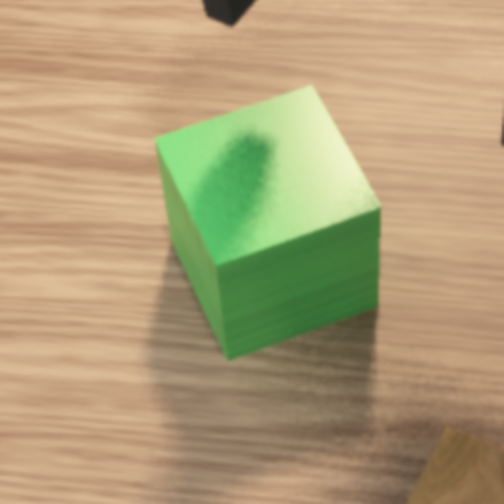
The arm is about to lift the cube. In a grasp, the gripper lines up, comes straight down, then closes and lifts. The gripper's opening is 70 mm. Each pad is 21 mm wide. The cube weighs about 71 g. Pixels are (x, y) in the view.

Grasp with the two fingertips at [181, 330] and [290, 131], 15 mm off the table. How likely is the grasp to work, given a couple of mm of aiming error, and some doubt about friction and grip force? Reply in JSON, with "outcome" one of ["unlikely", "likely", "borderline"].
{"outcome": "borderline"}
